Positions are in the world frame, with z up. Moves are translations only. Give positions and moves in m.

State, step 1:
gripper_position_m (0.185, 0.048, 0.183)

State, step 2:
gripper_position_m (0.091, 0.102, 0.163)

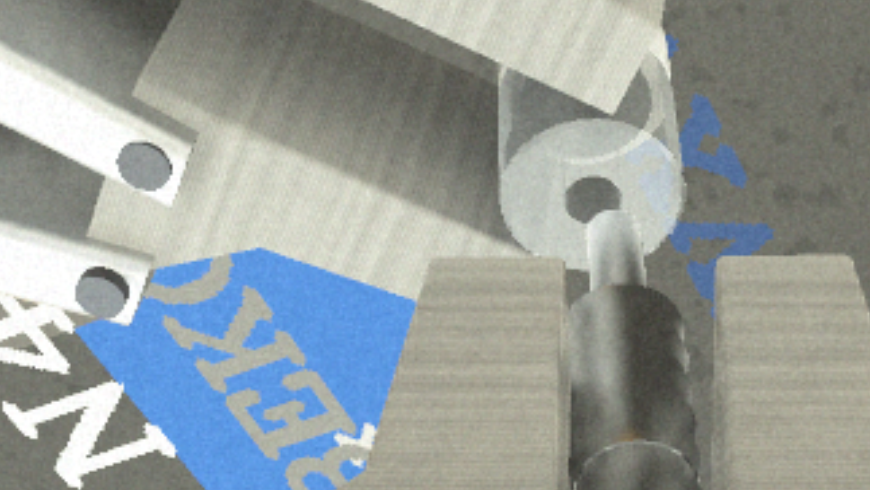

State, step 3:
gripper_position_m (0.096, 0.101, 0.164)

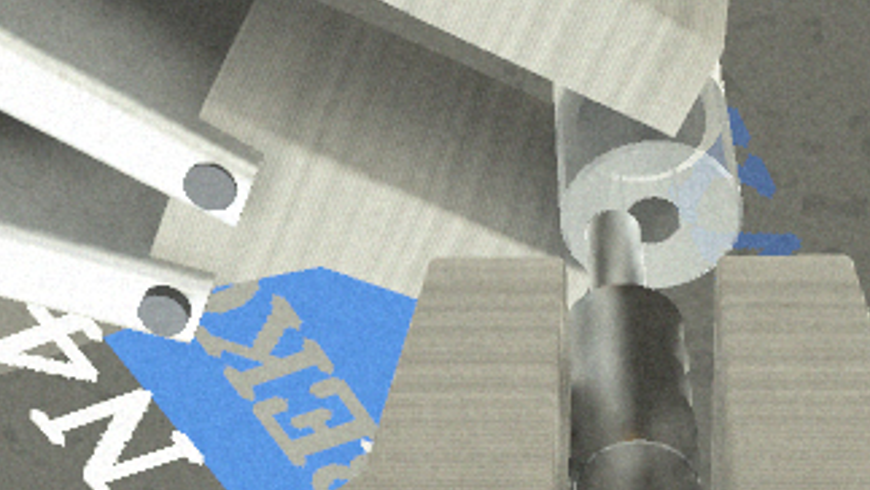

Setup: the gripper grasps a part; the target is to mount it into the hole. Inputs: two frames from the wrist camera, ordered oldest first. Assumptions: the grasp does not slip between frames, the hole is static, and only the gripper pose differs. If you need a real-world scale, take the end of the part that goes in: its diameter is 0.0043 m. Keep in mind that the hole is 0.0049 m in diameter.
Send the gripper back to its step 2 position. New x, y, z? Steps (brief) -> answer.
Now at (0.096, 0.101, 0.164)
Move by (-0.005, 0.001, -0.001)
x: 0.096 - 0.005 = 0.091
y: 0.101 + 0.001 = 0.102
z: 0.164 - 0.001 = 0.163
Answer: (0.091, 0.102, 0.163)
